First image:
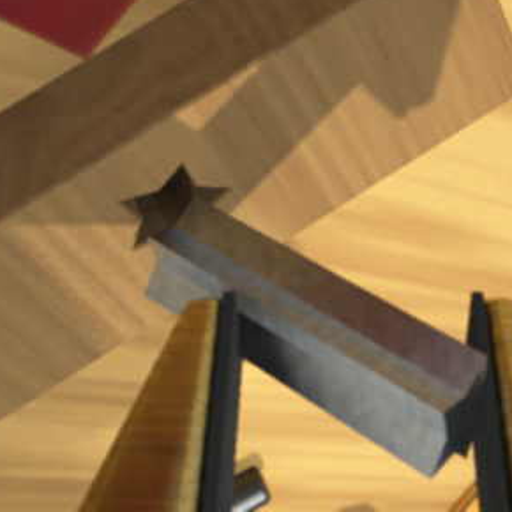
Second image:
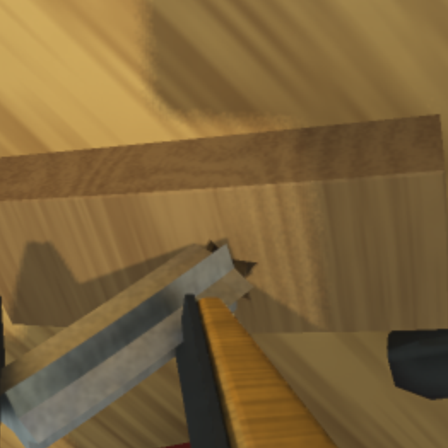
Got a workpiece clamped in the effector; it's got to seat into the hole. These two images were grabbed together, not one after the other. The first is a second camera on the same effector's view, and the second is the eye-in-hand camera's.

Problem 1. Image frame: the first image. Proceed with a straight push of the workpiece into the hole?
No. Tilt the workpiece's back end 29.0° to the left, pivoting on its tip. Twist it 20.1° anticlockwise, as seen from its back end. Move the workpiece 1.1 mm to the right and 2.9 mm nearer to the camera. Then slide it straight in.
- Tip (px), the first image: (178, 248)
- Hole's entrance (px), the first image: (174, 209)
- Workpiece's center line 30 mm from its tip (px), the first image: (413, 388)
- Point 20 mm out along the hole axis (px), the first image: (236, 359)
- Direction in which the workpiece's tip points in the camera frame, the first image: [-0.78, -0.28, 0.56]
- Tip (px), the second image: (221, 273)
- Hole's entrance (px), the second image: (219, 275)
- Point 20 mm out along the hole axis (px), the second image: (179, 378)
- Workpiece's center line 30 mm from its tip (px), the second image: (48, 394)
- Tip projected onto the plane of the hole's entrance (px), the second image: (226, 261)
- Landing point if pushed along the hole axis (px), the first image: (171, 230)
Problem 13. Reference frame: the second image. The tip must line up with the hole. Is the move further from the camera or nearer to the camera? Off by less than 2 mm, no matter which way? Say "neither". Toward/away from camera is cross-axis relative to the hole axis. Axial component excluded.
Further
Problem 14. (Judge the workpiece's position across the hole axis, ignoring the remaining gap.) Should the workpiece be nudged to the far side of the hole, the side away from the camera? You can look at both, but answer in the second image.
Yes
